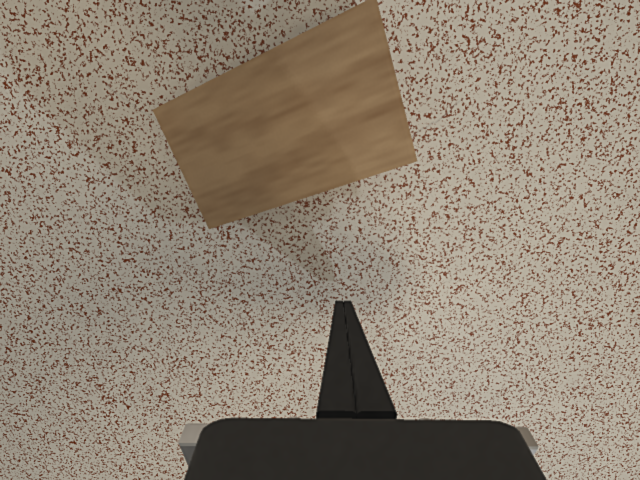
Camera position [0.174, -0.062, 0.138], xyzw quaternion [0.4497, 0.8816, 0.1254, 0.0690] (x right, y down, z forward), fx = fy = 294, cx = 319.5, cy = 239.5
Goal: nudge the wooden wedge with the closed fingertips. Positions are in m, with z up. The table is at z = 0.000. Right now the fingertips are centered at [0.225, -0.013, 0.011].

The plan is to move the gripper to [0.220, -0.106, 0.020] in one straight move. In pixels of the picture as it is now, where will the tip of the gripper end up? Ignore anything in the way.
[162, 182]

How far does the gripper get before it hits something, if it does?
All the way
